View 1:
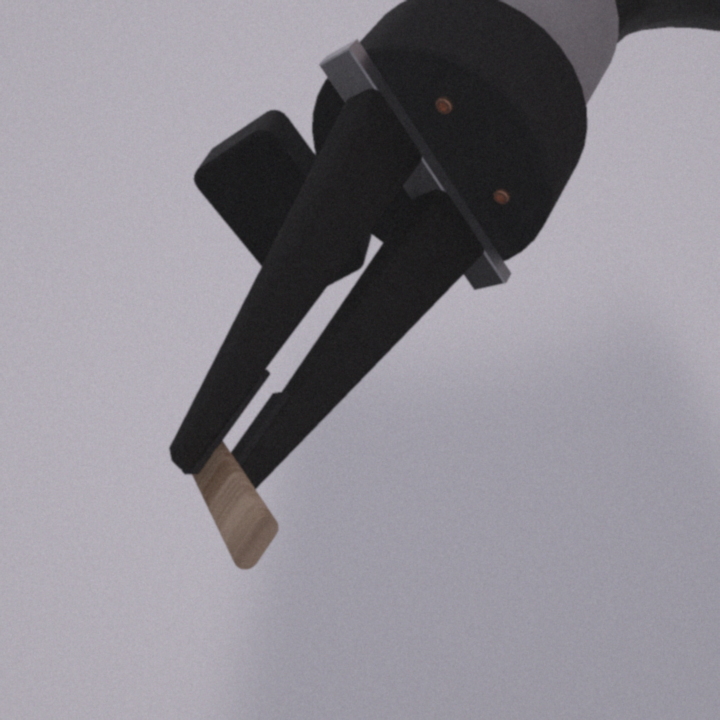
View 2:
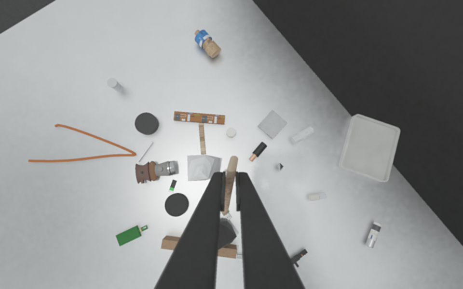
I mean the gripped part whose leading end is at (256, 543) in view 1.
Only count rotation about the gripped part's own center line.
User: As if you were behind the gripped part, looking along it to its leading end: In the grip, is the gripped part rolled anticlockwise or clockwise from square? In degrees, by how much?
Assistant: Clockwise, 14 deg

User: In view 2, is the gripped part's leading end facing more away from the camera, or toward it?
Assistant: Away

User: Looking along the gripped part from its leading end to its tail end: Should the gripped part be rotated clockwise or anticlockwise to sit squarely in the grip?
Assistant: Clockwise

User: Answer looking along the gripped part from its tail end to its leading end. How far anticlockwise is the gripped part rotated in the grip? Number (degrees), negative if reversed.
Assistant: -14
